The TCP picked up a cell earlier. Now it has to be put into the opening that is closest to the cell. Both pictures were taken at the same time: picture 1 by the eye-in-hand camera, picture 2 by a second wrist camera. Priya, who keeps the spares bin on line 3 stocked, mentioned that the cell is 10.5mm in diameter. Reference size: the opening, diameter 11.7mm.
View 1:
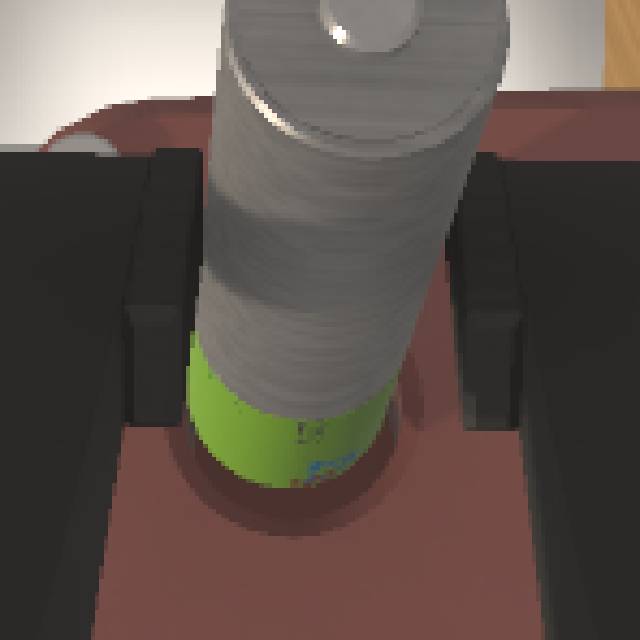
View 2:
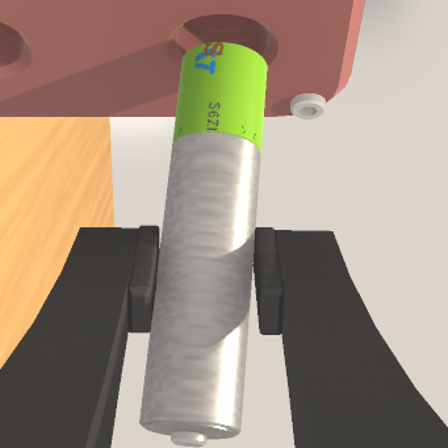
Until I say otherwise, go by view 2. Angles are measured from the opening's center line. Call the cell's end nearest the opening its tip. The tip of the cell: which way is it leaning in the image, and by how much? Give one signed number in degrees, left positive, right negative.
-4°
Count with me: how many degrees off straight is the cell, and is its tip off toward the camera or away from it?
3 degrees, toward the camera.
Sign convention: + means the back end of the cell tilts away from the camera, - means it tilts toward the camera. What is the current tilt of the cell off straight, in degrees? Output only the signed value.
+3
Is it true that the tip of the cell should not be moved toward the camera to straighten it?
Yes
